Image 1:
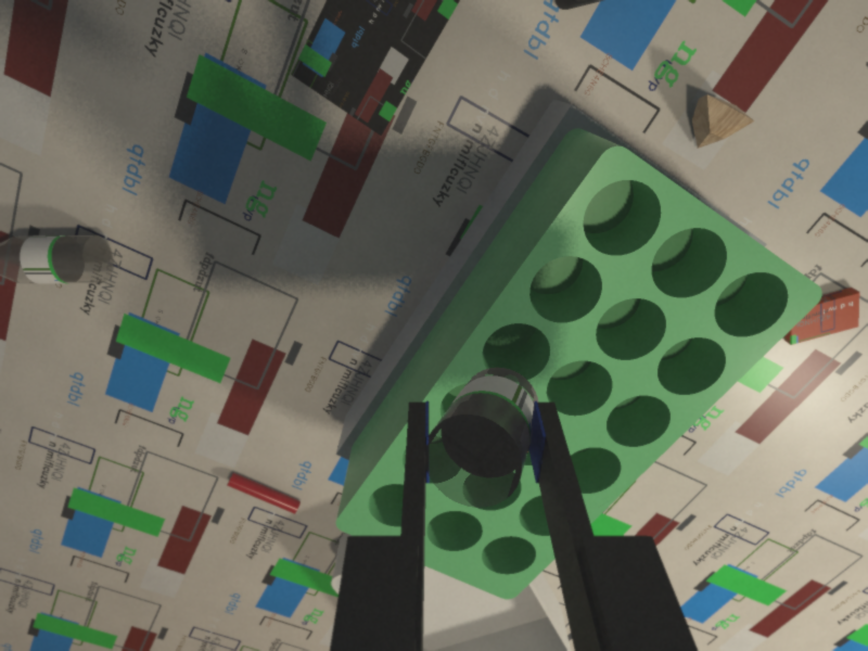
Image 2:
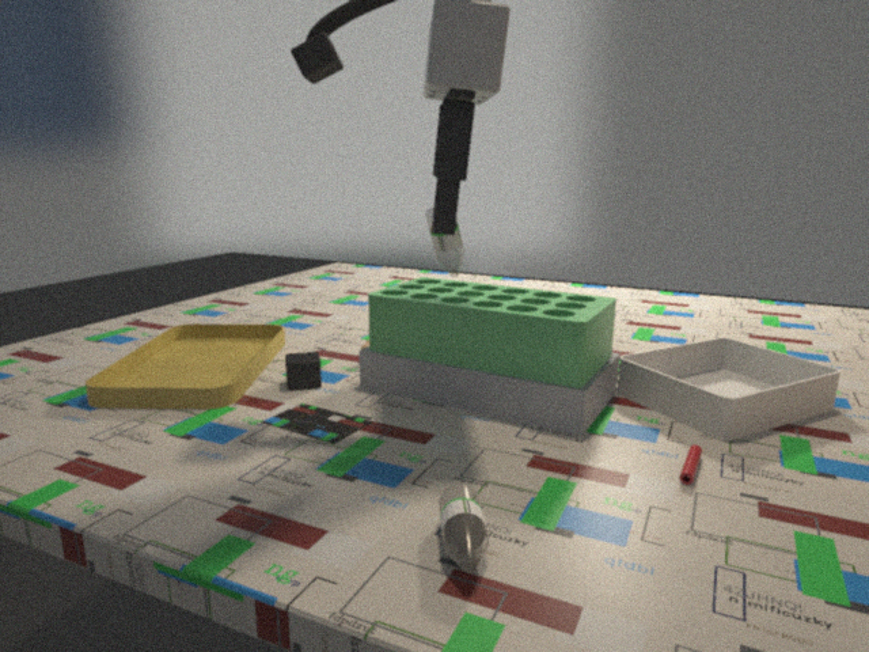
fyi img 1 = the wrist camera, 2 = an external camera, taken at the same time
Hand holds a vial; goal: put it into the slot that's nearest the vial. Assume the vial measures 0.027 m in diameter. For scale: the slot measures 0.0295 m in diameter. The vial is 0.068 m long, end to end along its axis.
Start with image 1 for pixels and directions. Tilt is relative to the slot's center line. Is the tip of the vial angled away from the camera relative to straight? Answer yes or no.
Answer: yes
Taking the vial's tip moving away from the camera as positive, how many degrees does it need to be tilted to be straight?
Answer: -18.1°
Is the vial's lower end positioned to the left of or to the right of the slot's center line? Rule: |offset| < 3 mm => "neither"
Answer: left
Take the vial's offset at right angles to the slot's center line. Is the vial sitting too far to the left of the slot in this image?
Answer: Yes
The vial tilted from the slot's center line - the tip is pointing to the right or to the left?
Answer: right
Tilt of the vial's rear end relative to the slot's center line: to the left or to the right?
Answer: left
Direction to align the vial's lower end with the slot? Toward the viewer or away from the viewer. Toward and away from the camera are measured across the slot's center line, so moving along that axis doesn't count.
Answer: away
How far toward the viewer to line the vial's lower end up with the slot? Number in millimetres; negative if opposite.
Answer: -2
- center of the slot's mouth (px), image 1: (516, 353)
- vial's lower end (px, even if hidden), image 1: (510, 383)
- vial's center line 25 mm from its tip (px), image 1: (499, 405)
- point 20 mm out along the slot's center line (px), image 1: (523, 378)
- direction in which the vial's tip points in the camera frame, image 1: [0.29, -0.21, 0.94]
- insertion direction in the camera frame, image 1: [0.00, -0.45, 0.90]
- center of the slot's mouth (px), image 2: (455, 300)
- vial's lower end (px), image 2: (455, 276)
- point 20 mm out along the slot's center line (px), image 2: (455, 279)
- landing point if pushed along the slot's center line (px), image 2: (454, 301)
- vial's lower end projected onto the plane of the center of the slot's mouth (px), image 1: (502, 352)
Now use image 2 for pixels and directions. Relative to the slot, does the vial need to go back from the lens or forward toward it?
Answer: Back from the lens, 6 mm.
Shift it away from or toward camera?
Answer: Away
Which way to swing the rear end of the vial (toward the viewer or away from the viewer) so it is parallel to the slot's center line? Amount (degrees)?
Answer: 18.2 degrees away
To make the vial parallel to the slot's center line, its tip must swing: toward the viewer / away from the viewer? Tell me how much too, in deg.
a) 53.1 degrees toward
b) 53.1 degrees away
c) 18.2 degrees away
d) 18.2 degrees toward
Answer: d
